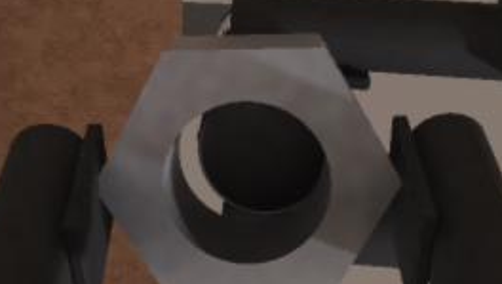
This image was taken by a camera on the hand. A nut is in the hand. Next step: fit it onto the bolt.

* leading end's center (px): [251, 152]
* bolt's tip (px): [265, 150]
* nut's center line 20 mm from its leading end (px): [247, 184]
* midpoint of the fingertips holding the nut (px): [248, 164]
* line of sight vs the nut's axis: 13.5 degrees
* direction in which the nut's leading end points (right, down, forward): [0.04, -0.29, 0.96]
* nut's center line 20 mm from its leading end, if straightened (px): [252, 189]
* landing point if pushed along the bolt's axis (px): [251, 149]
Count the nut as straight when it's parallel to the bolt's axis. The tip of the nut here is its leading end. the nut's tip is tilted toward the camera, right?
no
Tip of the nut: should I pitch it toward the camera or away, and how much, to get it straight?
Toward, 2.2°
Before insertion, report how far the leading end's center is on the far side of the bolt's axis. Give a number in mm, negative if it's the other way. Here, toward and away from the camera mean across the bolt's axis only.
-0.4
